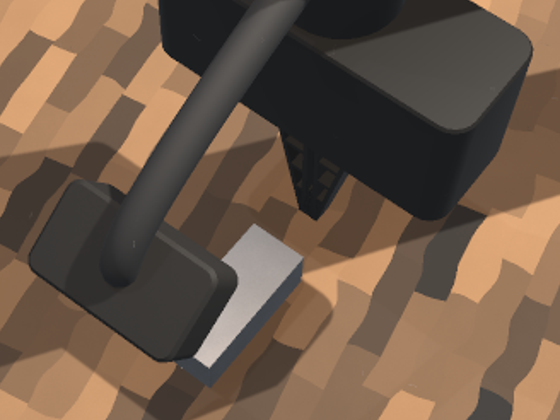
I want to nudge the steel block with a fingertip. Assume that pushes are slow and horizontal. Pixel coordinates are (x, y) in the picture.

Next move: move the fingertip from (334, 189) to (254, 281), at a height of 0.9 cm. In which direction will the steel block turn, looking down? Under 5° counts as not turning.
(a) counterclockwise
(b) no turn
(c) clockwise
b
